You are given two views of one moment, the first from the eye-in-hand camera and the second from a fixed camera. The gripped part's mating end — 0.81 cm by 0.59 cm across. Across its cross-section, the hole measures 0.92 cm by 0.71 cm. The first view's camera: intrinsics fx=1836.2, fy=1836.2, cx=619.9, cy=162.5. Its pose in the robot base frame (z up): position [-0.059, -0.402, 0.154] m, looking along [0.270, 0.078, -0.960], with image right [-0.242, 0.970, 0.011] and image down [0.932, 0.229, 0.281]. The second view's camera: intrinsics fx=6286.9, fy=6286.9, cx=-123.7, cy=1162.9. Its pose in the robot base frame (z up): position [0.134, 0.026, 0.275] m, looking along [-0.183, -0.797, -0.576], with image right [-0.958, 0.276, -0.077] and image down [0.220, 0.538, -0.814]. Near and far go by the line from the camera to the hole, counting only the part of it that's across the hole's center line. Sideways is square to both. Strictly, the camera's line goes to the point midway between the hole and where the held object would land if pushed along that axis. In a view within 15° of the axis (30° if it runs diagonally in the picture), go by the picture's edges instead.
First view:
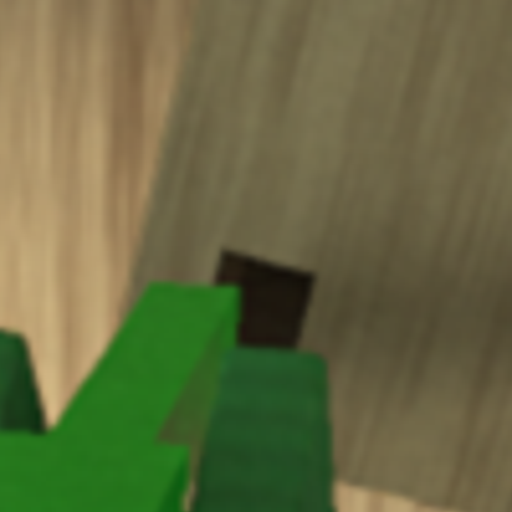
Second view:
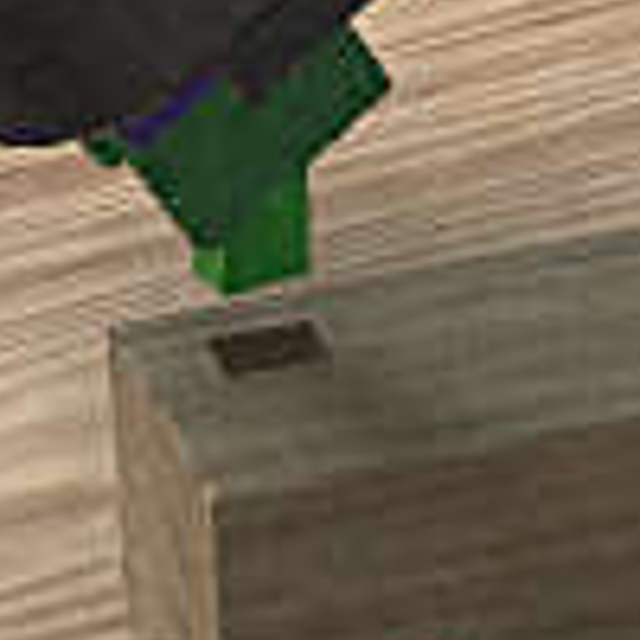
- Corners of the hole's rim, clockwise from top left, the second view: (203, 339), (310, 319), (334, 357), (227, 377)
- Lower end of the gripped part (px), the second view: (251, 271)
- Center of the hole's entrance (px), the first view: (254, 318)
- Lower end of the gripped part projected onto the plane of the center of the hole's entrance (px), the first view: (209, 309)
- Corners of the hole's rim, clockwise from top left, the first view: (221, 247), (317, 273), (287, 387), (192, 362)
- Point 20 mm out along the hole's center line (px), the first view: (196, 435)
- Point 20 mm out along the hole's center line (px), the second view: (258, 128)
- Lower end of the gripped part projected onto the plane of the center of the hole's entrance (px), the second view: (254, 331)

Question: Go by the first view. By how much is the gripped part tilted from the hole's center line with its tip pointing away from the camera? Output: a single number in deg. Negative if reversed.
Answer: 0
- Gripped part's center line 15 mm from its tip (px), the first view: (141, 430)
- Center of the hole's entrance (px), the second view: (268, 348)

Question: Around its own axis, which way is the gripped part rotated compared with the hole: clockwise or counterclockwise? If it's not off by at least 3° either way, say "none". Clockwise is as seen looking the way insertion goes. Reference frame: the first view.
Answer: Counterclockwise

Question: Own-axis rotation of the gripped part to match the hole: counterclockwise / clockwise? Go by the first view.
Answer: Clockwise
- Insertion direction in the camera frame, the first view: [-0.01, -0.28, 0.96]
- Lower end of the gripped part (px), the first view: (193, 338)
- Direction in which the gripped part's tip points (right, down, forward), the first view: [-0.01, -0.28, 0.96]
